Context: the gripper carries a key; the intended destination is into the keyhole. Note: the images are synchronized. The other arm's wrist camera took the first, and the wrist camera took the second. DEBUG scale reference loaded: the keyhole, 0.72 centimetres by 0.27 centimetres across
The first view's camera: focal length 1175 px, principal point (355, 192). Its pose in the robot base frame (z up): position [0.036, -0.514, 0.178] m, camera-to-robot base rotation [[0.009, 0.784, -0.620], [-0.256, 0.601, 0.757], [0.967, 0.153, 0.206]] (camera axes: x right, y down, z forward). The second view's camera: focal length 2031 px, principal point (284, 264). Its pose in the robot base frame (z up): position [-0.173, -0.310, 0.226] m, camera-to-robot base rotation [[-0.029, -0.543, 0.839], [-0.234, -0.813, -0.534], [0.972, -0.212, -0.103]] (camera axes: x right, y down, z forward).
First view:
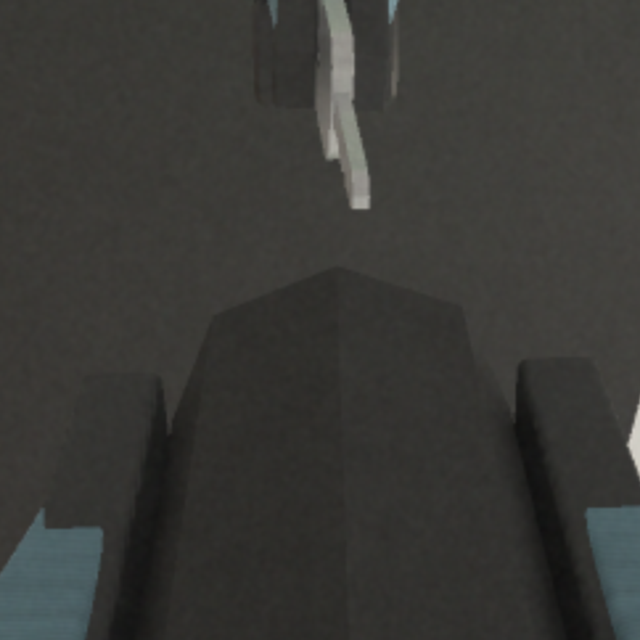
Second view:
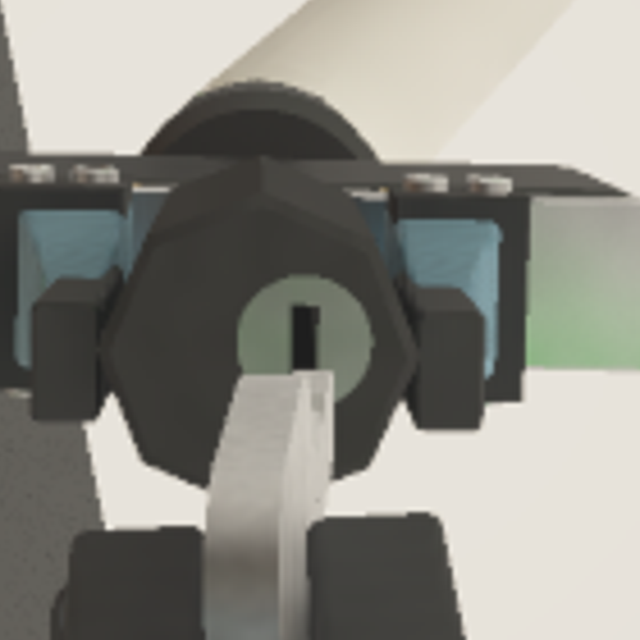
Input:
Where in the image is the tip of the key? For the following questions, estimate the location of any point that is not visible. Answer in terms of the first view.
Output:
(361, 202)
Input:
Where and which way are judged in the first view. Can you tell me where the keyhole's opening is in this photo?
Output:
(387, 415)
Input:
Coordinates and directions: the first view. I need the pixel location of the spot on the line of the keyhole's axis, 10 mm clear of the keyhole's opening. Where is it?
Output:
(382, 355)
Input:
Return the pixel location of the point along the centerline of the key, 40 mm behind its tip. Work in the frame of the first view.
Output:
(330, 64)
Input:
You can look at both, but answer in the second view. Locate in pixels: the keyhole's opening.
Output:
(304, 342)
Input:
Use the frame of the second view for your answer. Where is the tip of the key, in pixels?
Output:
(316, 392)
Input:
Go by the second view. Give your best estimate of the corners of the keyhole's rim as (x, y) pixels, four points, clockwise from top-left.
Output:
(291, 304), (319, 305), (317, 380), (289, 380)
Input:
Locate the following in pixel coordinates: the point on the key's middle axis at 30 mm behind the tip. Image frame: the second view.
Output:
(280, 584)
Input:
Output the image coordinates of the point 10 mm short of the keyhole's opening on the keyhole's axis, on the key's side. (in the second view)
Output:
(306, 359)
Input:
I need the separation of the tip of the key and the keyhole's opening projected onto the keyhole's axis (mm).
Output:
56.8 mm
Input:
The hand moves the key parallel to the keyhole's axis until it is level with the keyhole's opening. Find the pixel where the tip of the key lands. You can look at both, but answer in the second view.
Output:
(299, 285)
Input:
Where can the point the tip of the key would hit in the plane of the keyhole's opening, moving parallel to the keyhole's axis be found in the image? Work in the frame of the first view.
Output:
(381, 462)
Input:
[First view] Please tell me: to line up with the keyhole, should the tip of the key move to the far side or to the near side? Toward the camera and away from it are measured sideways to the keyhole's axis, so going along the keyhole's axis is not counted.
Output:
near side
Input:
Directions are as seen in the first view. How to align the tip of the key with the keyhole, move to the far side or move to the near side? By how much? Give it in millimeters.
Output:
near side, 5.4 mm
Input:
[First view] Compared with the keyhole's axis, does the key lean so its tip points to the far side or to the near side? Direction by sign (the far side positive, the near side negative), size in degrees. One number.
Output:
+10
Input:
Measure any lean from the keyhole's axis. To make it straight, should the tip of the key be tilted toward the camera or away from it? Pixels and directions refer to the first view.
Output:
The tip should be tilted 10° toward the camera.
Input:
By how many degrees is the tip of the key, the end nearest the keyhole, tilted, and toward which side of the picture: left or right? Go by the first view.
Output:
4° to the right
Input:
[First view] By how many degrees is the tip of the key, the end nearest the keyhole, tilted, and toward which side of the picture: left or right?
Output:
4° to the right
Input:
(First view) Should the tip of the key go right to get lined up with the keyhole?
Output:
yes
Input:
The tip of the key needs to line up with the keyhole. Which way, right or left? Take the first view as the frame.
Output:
right
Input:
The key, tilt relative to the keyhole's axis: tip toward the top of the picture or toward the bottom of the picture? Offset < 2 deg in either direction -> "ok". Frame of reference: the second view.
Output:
up
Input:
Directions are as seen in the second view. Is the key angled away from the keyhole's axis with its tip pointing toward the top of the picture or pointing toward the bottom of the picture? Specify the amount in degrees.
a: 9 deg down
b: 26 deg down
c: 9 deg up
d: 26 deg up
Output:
c
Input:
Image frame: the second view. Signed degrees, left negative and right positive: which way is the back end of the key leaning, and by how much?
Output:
-5°
